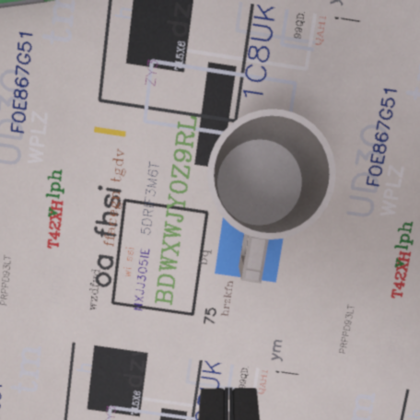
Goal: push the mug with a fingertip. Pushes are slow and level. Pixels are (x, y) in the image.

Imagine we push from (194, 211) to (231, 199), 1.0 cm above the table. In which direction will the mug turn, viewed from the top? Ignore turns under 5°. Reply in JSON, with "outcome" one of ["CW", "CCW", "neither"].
{"outcome": "neither"}
